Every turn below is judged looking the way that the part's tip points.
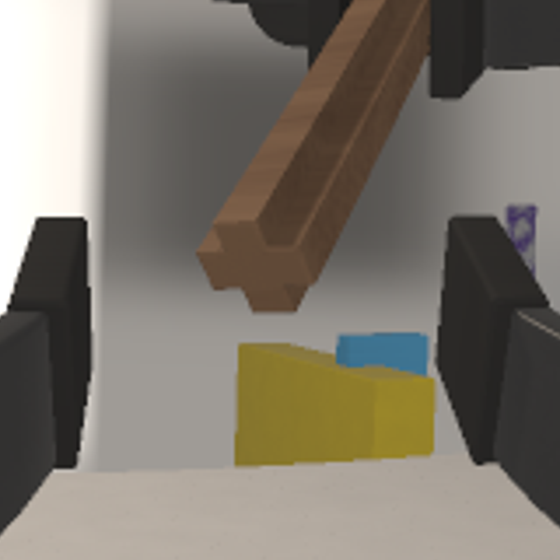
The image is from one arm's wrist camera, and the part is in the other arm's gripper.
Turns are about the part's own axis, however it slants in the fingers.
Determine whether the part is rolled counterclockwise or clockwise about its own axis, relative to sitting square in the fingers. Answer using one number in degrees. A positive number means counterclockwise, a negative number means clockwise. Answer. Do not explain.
-14

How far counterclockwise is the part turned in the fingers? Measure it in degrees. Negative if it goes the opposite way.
-14
